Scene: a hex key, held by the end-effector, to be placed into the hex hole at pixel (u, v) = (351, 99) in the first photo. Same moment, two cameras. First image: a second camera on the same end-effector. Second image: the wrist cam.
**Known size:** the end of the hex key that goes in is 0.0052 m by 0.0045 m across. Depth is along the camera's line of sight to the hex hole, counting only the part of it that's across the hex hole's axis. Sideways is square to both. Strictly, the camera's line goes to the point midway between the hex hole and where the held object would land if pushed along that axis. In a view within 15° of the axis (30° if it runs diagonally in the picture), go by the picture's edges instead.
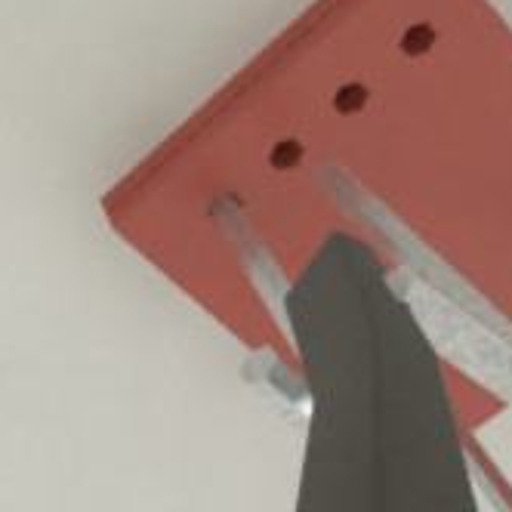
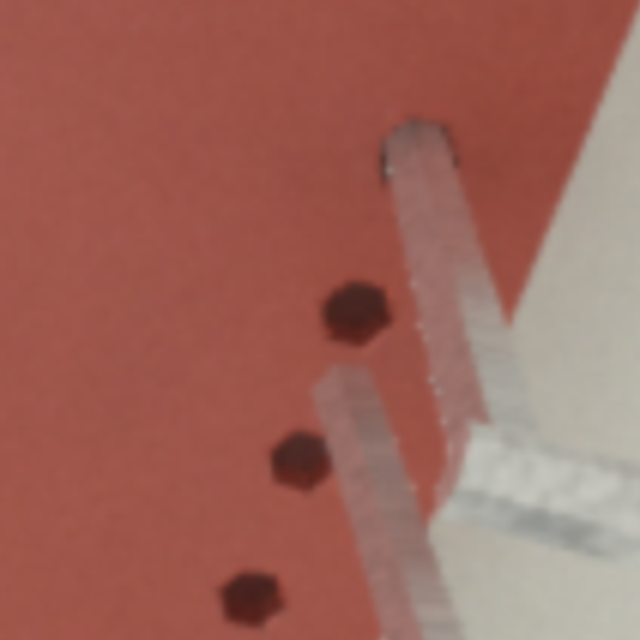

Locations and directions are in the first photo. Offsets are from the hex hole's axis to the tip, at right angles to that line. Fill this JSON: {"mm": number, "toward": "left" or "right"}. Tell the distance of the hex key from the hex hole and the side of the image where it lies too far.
{"mm": 10, "toward": "left"}
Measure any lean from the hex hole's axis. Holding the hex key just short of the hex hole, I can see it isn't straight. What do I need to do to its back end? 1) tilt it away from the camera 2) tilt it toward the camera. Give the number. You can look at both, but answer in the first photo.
1
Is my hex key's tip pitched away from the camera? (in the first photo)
Yes.
